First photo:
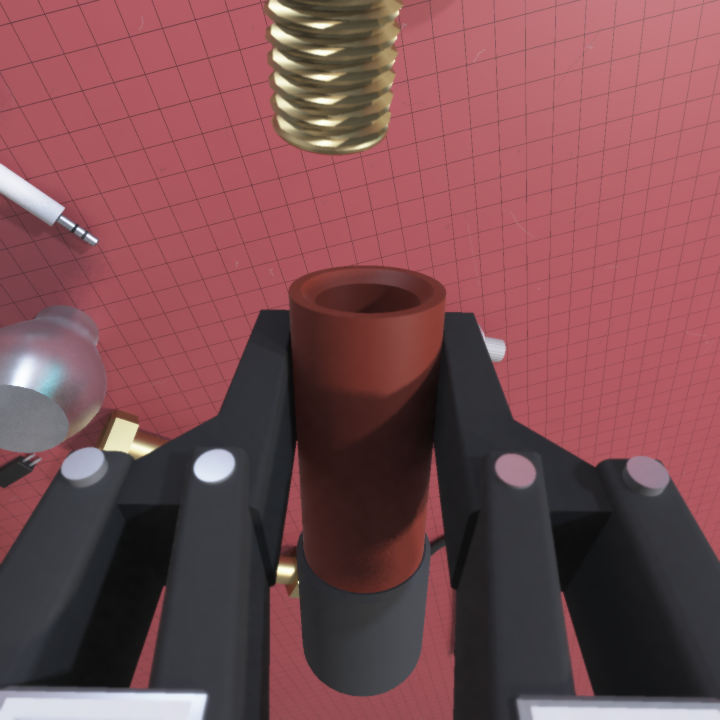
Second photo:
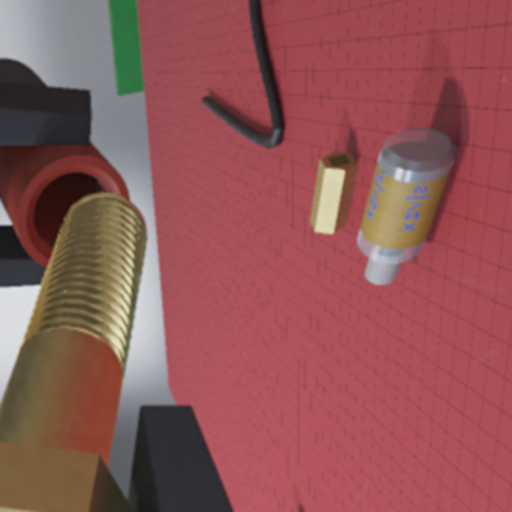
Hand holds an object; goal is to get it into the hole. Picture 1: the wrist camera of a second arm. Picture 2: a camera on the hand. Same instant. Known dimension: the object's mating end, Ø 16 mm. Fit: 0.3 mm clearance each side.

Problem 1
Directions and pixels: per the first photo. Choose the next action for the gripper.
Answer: Swing the object's back end 3° to the left and 23° further from the camera, pivoting on its tip. Move the object 5.2 mm to the right. Then slide it straight in.
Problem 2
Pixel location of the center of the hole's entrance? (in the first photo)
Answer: [367, 288]
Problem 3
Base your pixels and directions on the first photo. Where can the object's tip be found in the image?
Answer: [331, 127]
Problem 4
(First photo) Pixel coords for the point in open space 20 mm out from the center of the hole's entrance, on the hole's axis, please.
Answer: [369, 149]
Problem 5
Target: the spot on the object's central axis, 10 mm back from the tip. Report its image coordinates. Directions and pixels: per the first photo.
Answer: [332, 45]
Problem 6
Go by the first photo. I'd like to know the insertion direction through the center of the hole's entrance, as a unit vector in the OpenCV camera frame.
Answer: [-0.01, 0.89, 0.46]
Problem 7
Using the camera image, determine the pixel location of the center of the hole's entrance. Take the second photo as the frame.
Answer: [74, 216]
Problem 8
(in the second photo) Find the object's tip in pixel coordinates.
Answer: [104, 233]
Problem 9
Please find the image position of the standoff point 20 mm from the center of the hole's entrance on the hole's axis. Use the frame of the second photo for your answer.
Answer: [101, 254]
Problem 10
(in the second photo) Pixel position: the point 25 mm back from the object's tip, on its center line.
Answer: [86, 302]
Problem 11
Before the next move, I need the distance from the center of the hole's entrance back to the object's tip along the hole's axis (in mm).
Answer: 22.7
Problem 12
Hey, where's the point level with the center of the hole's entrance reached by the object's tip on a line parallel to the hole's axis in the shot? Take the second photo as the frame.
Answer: [73, 191]
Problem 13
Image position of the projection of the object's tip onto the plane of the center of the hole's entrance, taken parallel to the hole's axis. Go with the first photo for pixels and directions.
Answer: [333, 288]
